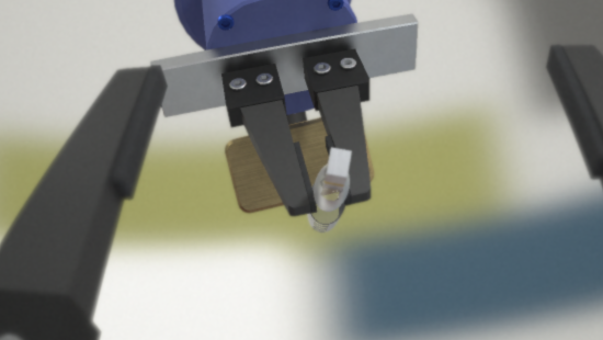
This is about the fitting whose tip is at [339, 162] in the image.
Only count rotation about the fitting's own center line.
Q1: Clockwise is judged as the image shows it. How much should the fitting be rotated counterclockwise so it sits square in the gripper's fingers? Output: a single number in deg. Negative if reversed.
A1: +22.6
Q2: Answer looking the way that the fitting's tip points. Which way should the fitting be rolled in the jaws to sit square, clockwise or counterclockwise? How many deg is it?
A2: 22.6° clockwise
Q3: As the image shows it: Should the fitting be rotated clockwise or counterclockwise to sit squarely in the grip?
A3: Counterclockwise
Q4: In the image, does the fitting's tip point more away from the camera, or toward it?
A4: Toward
